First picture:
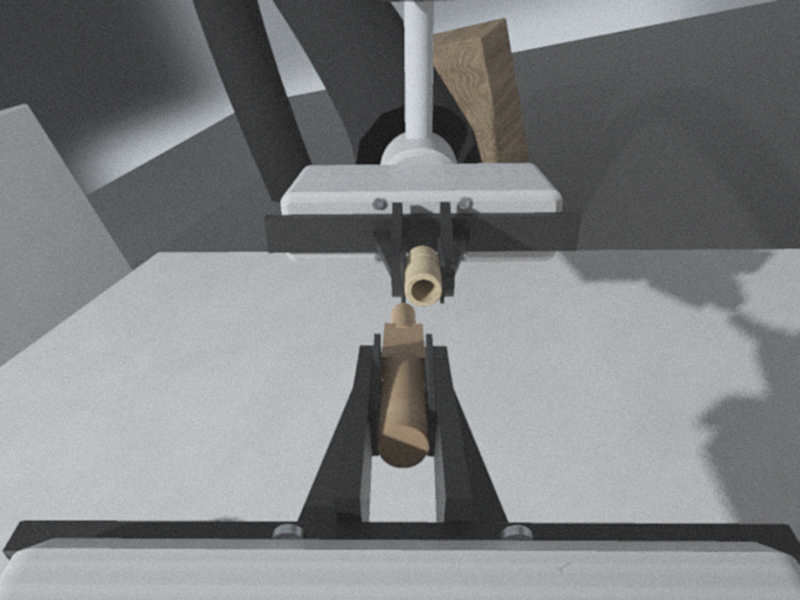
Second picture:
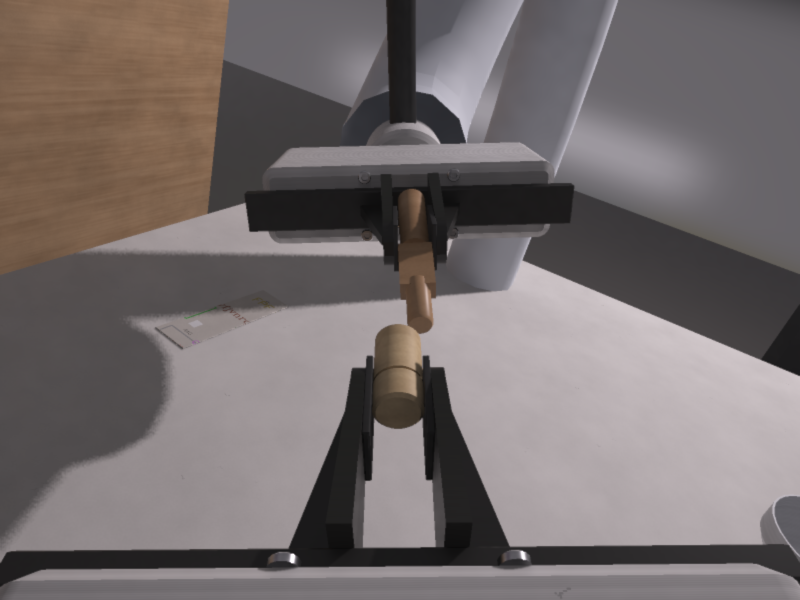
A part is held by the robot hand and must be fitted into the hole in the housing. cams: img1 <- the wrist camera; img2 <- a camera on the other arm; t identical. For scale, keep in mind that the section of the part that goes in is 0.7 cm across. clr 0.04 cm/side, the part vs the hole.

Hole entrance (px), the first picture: (423, 290)
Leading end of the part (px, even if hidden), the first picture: (403, 312)
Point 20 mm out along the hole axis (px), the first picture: (424, 322)
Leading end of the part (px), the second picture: (420, 325)
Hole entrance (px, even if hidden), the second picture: (397, 340)
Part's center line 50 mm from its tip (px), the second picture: (412, 222)
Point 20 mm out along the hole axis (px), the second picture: (397, 294)
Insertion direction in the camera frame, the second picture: [0.01, 0.58, -0.81]
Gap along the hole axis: 9.4 mm
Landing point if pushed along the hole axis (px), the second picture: (422, 348)
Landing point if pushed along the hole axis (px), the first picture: (403, 298)
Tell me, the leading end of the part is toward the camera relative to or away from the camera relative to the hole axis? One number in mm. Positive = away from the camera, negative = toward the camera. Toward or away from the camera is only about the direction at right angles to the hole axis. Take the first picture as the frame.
2.6
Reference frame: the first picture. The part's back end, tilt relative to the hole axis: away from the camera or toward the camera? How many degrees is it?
Toward, 5 degrees
